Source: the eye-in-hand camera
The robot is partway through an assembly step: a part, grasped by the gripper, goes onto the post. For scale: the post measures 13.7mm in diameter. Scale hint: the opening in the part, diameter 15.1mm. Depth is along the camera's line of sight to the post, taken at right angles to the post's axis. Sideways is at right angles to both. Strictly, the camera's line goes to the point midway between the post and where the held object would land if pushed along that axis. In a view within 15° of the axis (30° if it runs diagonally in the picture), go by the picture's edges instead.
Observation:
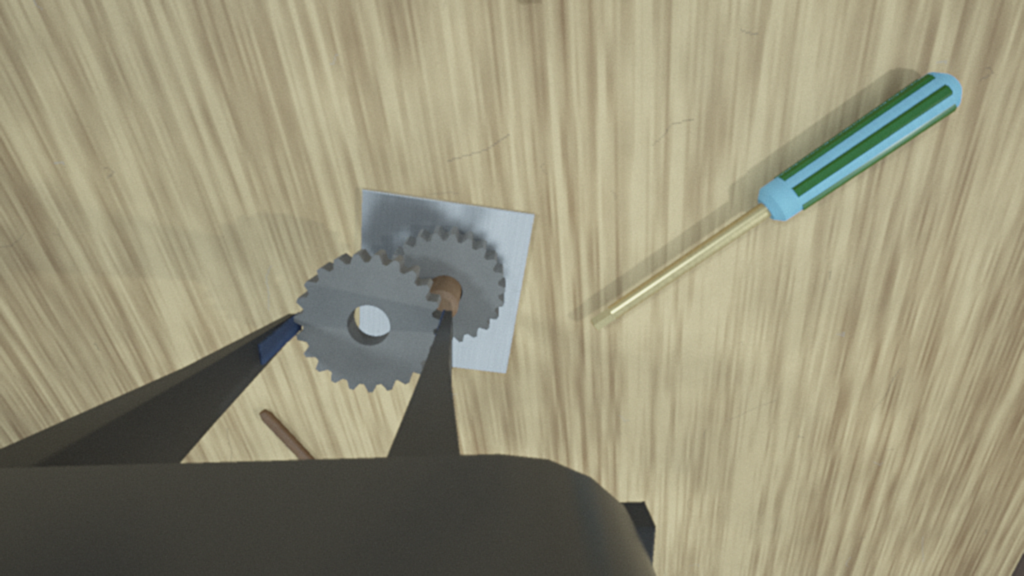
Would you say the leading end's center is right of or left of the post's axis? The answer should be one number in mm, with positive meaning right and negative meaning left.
-22.1

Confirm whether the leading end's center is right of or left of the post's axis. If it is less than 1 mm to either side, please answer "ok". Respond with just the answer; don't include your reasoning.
Left

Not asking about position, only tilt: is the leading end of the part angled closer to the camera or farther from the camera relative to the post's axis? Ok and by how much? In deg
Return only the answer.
Farther, 10.9°

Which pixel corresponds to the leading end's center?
(374, 316)

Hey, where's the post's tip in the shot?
(440, 308)

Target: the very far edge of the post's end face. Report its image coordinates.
(436, 318)

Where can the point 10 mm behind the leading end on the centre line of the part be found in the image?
(368, 325)

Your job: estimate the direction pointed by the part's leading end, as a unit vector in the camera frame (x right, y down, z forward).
[-0.04, -0.26, 0.96]

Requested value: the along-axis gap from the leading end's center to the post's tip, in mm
11.1 mm

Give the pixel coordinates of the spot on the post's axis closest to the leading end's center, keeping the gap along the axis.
(436, 321)

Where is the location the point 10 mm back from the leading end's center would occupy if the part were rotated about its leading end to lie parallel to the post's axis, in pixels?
(368, 330)

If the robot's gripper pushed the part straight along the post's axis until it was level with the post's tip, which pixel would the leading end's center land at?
(381, 303)

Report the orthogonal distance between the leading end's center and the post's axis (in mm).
23.2 mm
